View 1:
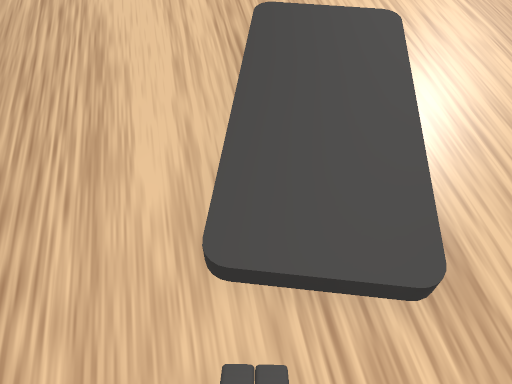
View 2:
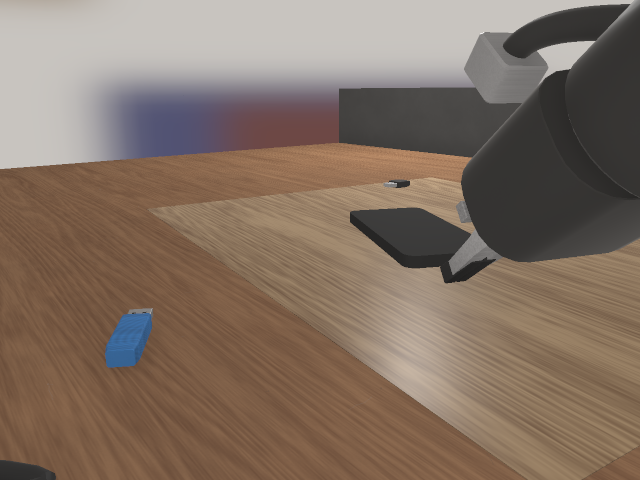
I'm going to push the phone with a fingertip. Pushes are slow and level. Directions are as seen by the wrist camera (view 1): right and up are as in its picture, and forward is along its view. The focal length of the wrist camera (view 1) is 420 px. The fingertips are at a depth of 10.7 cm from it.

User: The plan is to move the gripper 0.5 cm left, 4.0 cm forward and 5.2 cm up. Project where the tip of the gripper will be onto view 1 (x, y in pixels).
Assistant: [241, 182]

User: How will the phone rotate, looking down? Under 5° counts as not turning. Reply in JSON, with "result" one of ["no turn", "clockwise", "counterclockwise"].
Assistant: {"result": "clockwise"}

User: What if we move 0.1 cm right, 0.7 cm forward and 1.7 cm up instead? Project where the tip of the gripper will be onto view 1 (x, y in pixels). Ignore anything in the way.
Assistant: [257, 310]

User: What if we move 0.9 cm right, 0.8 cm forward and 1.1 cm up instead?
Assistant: [285, 330]

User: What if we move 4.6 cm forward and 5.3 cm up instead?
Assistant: [255, 180]
